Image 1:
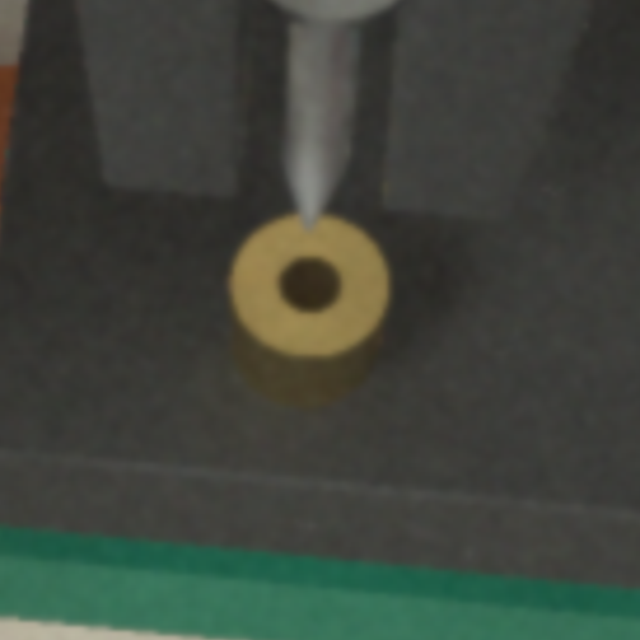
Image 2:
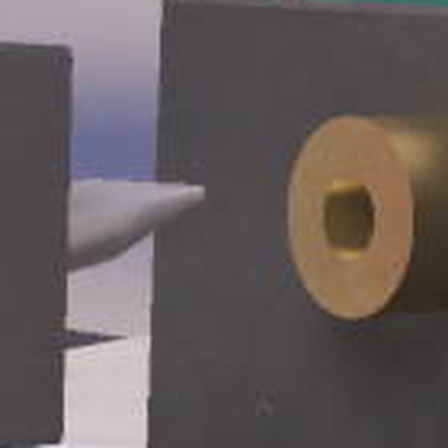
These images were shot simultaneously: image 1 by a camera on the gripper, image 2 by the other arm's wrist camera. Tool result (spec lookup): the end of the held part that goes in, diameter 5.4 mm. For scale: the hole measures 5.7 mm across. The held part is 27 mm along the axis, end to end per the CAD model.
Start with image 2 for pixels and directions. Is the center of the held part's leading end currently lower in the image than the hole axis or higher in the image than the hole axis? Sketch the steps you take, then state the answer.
Tip at [201, 191], hole at [348, 217]
Gap along the axis ≈ 12.8 mm
Pushed straight in, it lands at [354, 187]
Its miss has a component of 29.6 px up in the image
Scale that way ≈ 14.6 px/mm
Offset = 29.6 / 14.6 = 2.0 mm
So: Higher
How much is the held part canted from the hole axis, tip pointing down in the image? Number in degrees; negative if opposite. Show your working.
Tip at [201, 191]
10 mm back along its center line: [72, 228]
If it were straight, that would be at [69, 195]
The difference has a component of 33.1 px down in the image
At about 16.04 px/mm, that's 33.1 / 16.04 = 2.1 mm
Its tail end leans asin(2.1 / 10) = 12° that way, so its tip points up in the image
So: -12
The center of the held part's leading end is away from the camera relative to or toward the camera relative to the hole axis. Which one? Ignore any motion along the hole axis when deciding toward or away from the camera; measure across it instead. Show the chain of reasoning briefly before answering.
Image 2: tip at [201, 191], hole at [348, 217]
Image 1: tip at [308, 228], hole at [310, 284]
Let g be the gap along the axis, d the offset away from image 2's camera, and s the offset downward in image 2
s ≈ -2.0 mm
In image 2 it looks 9.5 mm out along the axis: 0.78 g + 0.62 d + 0.01 s = 9.5
In image 1 it looks -0.6 mm across the axis (right is positive): 0.99 d - 0.12 s = -0.6
Solving: g = 12.9 mm, d = -0.8 mm
So: Toward
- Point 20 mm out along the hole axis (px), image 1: [322, 156]
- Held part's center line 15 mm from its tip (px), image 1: [321, 88]
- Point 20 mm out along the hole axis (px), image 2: [101, 226]
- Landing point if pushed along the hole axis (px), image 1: [301, 305]
